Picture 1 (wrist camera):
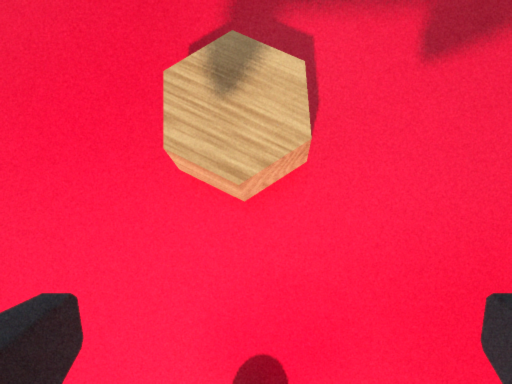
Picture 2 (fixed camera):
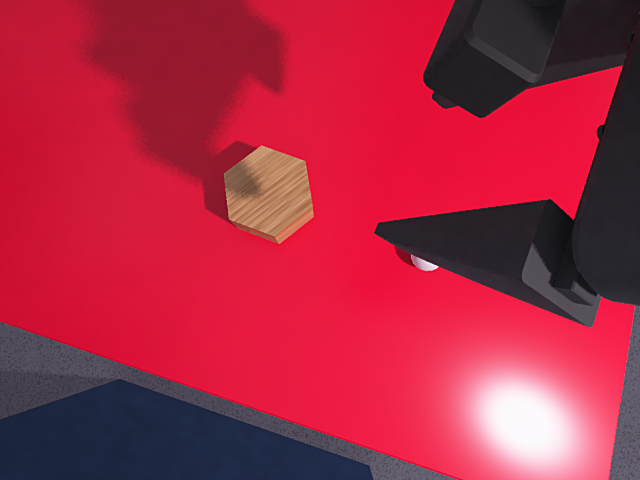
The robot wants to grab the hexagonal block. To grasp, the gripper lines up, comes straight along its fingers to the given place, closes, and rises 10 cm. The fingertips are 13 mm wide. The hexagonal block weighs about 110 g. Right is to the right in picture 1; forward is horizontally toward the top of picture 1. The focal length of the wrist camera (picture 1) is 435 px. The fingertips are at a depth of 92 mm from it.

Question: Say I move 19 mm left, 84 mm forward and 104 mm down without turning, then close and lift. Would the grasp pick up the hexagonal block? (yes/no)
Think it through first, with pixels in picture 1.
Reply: Open fingertips: (151, 131) and (324, 128)
Their height above the table: 48 mm
Way in: clear.
Between the pads: nothing. They close 7 mm short of it.
Answer: no

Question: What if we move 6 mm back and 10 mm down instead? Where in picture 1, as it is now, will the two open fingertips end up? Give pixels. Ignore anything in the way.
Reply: (97, 342) and (465, 343)

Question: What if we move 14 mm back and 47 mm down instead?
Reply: (142, 358) and (417, 360)

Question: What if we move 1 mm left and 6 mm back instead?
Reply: (71, 345) and (480, 347)

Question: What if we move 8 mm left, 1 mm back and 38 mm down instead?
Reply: (111, 314) and (396, 314)
